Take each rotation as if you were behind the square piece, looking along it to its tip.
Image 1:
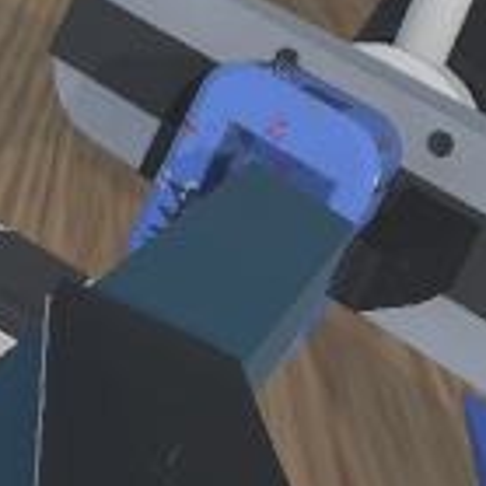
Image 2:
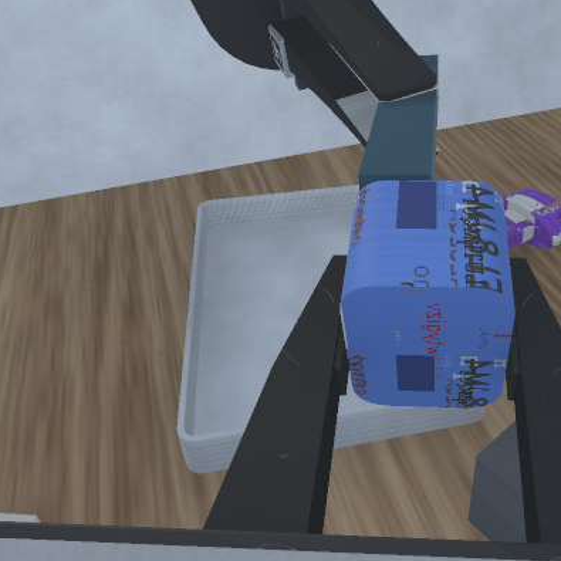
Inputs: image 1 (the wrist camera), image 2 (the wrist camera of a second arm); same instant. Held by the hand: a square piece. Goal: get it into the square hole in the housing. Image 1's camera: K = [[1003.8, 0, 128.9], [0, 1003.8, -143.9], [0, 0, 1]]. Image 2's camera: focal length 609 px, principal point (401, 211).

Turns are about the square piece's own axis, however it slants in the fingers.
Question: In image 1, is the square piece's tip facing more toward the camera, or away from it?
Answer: away
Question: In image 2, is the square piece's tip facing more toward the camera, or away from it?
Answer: toward
